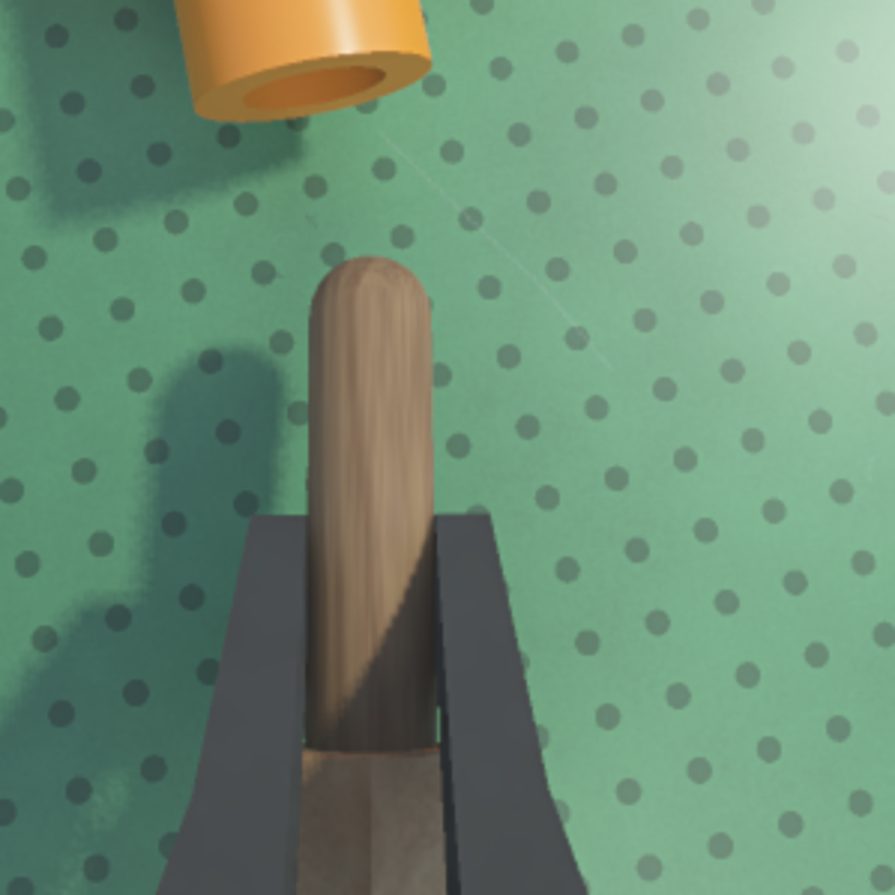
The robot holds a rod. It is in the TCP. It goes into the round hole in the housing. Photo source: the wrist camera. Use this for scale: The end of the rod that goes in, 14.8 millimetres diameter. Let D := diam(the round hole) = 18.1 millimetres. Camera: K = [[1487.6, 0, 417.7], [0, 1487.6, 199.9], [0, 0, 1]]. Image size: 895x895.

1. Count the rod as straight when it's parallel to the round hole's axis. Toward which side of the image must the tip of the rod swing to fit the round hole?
Left
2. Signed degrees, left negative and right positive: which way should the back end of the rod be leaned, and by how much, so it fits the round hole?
+11°
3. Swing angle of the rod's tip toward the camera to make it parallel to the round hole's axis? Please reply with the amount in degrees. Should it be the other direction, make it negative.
+7
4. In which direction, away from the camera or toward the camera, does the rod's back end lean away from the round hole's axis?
Toward
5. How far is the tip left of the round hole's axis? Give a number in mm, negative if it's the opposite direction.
-3
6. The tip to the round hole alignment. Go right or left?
Left
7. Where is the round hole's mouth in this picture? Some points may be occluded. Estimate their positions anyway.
[314, 88]
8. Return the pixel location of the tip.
[370, 258]
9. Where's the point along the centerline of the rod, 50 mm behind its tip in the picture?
[371, 690]
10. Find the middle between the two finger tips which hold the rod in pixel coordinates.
[370, 553]
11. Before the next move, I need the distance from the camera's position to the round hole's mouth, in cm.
18.5 cm
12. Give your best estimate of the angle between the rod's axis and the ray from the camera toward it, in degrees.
77°
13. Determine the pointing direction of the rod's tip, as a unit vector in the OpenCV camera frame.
[-0.01, -0.96, 0.27]
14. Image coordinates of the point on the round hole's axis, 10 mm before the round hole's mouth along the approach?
[329, 166]
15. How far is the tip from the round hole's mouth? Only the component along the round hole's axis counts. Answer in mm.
22 mm
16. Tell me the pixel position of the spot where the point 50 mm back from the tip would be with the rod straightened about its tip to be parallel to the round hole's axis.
[453, 675]
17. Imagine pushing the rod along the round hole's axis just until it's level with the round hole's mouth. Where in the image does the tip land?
[335, 84]
